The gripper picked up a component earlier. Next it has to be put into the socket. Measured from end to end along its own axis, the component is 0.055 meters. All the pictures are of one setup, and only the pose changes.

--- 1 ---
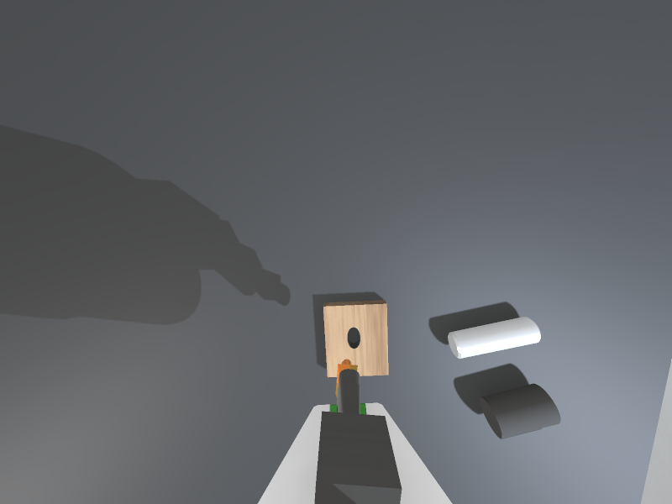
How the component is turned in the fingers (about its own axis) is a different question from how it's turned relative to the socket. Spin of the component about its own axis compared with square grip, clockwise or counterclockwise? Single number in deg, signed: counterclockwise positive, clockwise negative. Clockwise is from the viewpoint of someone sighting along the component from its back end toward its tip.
-7.0
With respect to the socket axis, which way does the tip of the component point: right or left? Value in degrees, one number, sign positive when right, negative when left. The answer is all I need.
0.0
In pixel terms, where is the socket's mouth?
(353, 338)
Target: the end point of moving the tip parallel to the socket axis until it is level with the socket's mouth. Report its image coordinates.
(344, 340)

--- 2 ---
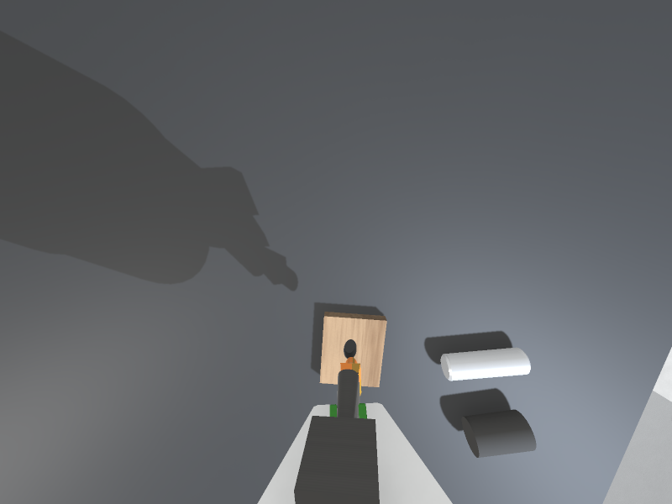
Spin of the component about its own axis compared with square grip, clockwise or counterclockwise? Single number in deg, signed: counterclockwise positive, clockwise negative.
0.0
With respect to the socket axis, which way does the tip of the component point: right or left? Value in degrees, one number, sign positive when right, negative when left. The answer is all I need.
5.6
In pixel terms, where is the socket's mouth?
(350, 349)
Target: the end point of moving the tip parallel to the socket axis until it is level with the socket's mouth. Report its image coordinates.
(349, 335)

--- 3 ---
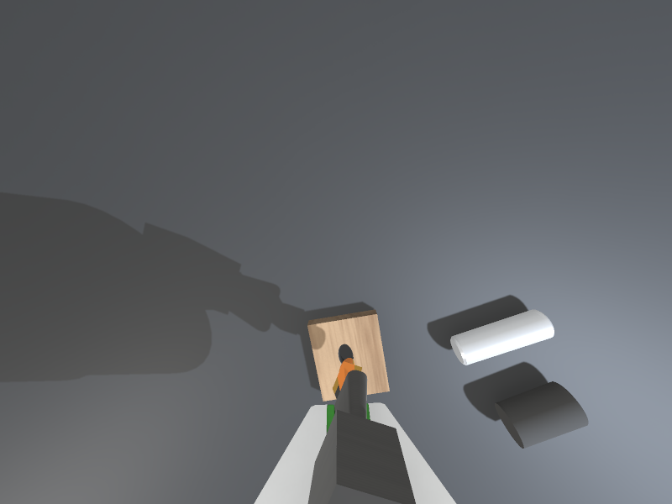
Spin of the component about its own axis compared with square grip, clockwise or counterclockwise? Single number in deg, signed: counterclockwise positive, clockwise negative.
-22.6
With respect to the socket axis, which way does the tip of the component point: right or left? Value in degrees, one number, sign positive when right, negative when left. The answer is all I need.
-0.2
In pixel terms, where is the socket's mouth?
(345, 355)
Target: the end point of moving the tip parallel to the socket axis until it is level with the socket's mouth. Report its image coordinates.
(345, 352)

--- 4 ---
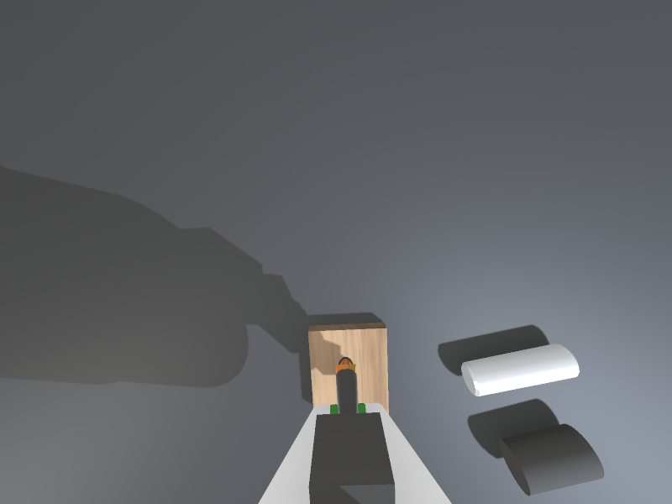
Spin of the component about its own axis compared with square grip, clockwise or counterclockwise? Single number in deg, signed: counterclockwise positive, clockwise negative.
0.0
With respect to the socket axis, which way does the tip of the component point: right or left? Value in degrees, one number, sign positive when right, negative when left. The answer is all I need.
0.0
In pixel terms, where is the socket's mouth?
(346, 369)
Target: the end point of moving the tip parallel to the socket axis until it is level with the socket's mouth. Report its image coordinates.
(346, 369)

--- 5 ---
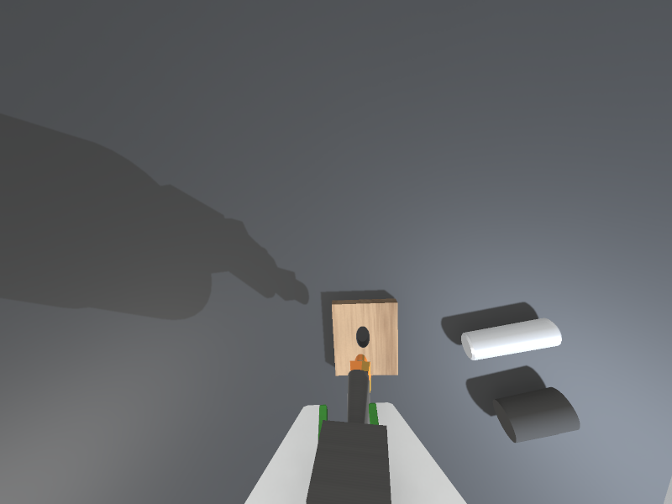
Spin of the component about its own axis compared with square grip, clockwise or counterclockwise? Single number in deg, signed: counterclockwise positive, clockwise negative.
0.5
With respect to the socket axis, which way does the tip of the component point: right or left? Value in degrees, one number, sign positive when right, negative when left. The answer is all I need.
5.9
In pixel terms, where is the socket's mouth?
(362, 337)
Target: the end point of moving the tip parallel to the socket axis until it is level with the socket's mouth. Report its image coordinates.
(358, 336)

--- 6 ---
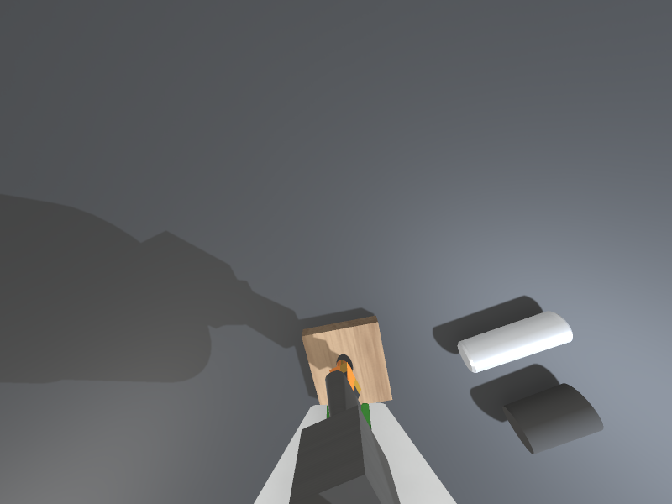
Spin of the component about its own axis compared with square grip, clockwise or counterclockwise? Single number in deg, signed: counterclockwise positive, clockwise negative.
23.6
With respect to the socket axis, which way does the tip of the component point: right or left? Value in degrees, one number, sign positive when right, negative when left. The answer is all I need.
0.6
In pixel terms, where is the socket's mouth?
(344, 366)
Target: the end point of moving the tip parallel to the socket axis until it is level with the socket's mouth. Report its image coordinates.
(344, 365)

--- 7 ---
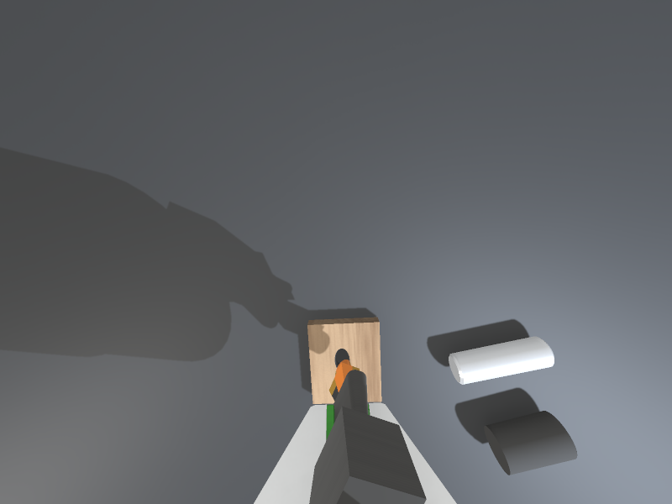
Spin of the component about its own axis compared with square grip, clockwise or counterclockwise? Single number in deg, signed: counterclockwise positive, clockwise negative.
-25.4
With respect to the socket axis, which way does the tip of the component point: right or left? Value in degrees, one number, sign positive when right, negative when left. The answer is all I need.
-4.0
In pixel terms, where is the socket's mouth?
(342, 360)
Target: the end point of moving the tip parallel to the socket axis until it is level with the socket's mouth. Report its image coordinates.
(342, 357)

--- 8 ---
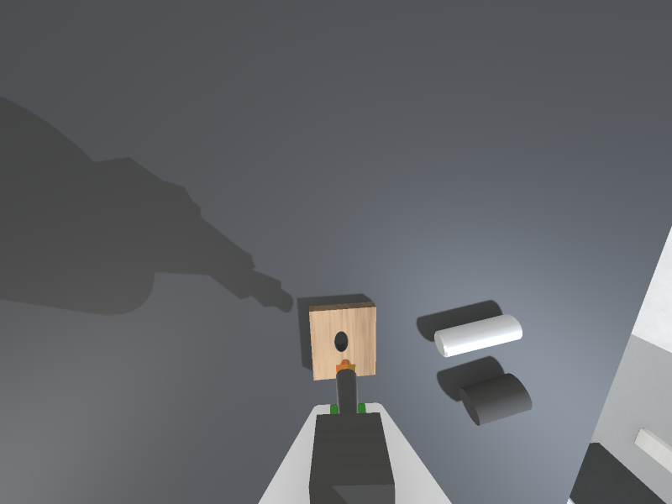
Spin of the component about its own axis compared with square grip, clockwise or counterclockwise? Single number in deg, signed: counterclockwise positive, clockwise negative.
0.0
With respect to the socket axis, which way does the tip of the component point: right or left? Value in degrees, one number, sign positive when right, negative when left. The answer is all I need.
4.5
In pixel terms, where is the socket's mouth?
(341, 341)
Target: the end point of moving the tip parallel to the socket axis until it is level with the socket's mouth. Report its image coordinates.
(340, 341)
